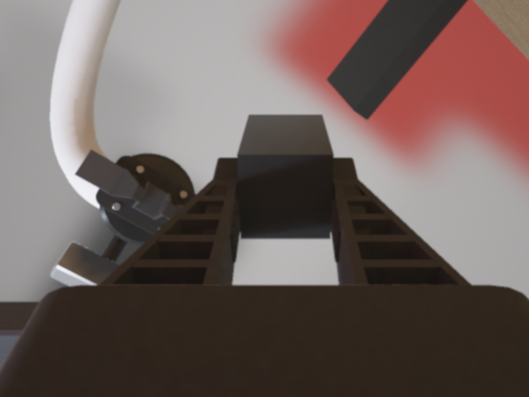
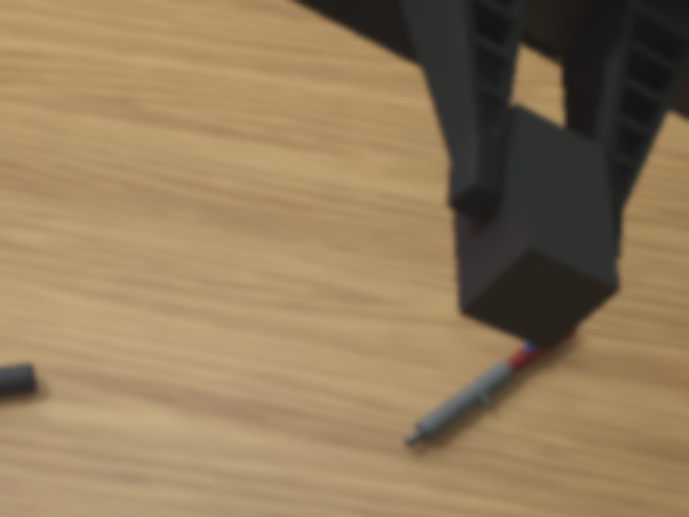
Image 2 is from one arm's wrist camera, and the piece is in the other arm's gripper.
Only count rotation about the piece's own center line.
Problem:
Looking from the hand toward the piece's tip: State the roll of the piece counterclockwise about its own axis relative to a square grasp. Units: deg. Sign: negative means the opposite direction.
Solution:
0

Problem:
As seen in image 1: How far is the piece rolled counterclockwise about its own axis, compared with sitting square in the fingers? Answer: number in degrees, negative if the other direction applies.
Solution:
0

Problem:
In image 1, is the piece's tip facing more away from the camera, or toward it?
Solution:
away
